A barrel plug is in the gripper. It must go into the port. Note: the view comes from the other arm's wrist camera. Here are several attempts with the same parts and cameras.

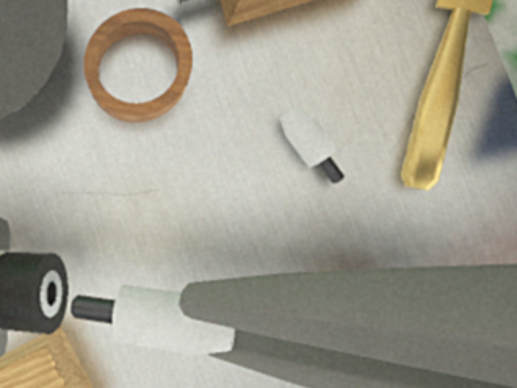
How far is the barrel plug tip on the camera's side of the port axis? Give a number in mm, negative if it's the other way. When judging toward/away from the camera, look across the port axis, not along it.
2
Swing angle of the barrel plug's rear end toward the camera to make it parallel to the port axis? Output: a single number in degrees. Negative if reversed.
5
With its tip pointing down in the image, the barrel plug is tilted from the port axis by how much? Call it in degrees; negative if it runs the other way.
-4
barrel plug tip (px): (73, 305)
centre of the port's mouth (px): (51, 293)

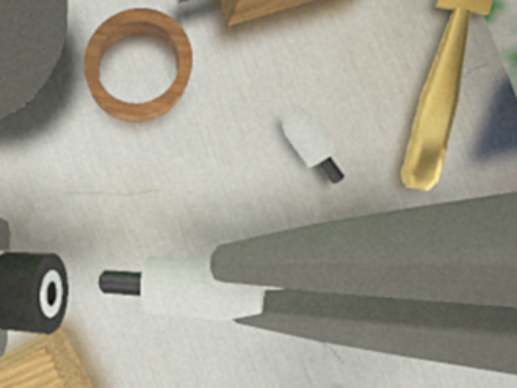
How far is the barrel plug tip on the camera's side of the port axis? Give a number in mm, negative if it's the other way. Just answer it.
-2
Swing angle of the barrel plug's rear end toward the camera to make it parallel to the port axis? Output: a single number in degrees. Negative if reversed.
2
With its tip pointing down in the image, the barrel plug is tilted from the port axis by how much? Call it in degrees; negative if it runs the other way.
-1
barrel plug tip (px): (101, 281)
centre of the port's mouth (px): (51, 293)
